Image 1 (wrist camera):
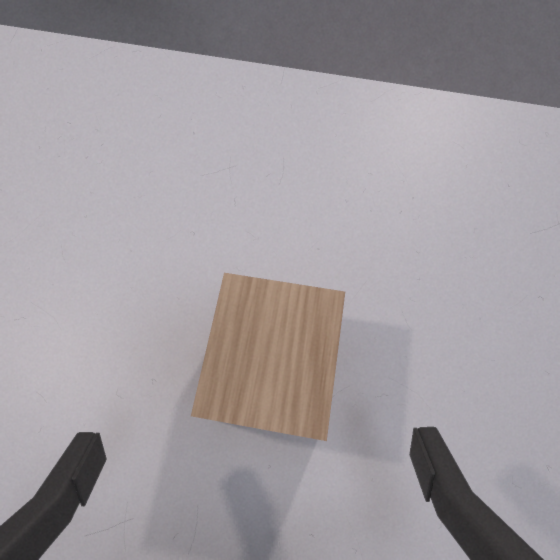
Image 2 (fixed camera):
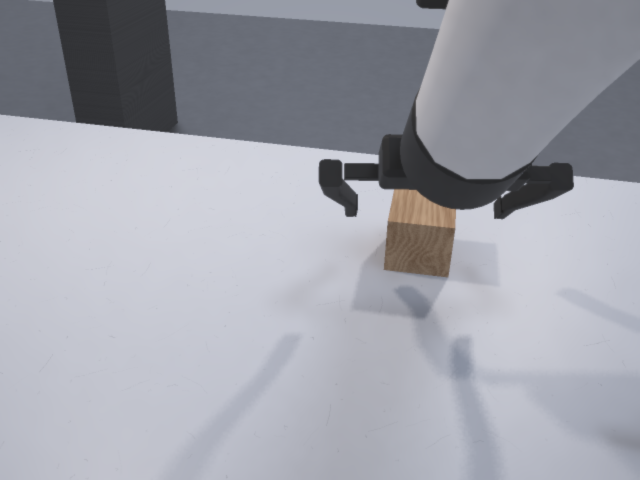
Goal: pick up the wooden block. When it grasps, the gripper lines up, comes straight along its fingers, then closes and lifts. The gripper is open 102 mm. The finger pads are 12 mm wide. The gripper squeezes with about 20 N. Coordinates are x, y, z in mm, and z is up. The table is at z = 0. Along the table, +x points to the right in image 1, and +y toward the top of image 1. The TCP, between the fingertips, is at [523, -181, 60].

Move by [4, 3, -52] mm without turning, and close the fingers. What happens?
It slips out as the fingers close.
